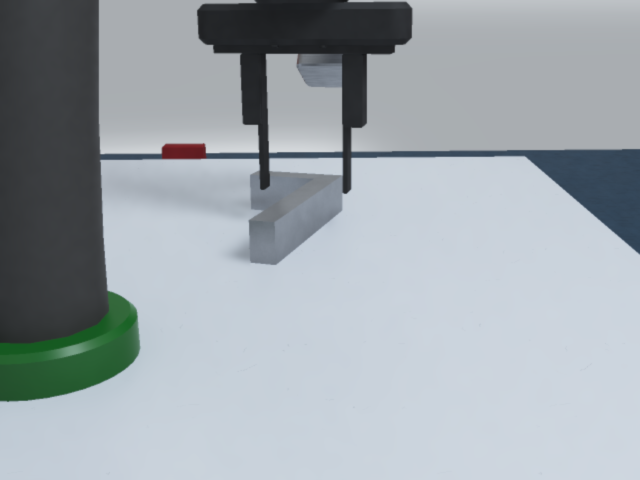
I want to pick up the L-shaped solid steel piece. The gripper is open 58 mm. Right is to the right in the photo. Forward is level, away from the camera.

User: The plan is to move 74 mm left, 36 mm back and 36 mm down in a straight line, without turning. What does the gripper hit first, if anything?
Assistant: The L-shaped solid steel piece
